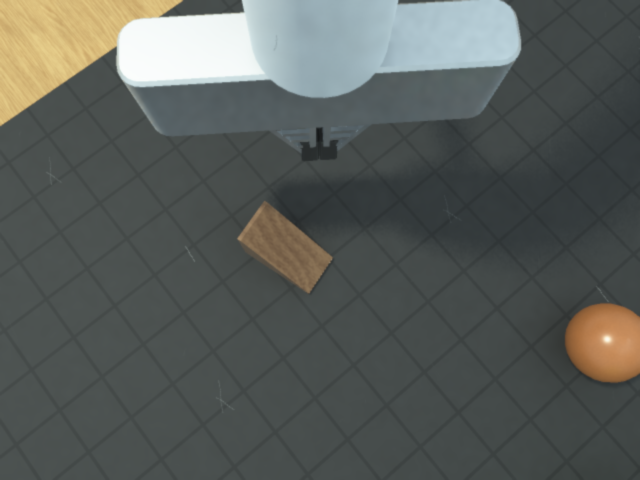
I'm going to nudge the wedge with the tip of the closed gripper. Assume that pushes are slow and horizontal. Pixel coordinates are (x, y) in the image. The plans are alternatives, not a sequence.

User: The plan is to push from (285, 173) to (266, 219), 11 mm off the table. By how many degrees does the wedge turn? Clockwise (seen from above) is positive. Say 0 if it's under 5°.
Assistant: -18

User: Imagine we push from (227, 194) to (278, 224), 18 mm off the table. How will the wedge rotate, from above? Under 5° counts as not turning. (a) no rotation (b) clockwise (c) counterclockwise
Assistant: b

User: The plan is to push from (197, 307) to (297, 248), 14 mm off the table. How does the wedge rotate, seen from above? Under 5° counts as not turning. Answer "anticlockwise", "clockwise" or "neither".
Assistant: anticlockwise

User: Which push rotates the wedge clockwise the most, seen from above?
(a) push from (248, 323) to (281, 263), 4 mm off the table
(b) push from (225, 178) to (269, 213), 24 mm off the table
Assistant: (b)

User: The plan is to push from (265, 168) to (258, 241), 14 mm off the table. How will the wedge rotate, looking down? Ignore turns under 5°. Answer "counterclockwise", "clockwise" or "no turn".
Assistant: counterclockwise

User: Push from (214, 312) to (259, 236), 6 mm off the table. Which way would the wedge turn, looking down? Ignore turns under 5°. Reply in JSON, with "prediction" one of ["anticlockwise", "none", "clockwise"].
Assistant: {"prediction": "clockwise"}
